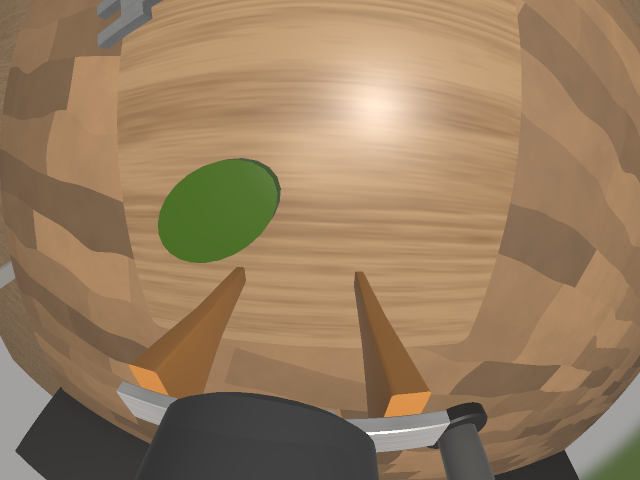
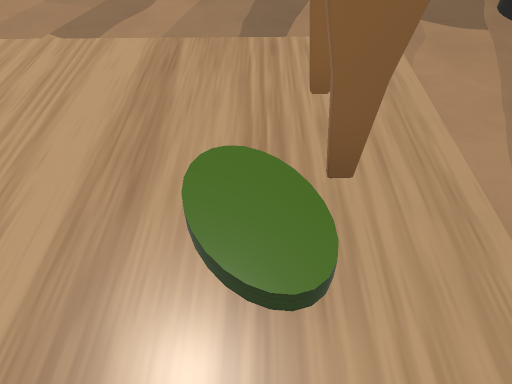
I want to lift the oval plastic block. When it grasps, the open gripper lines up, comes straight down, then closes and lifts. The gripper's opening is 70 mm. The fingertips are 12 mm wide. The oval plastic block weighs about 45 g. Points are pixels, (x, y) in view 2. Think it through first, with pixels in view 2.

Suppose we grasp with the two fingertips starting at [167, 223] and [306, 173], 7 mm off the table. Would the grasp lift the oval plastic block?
Way in: clear.
The fingers overlap it by 5 mm from their tips.
Width at the pads: 56 mm
Once gripped, the pads press on it about 5° from head-on.
Weight: about 45 g
Center of mass: [254, 215], 12 mm horizontally from the middle of where it's gripped
The pads can hold that.
Answer: Yes.
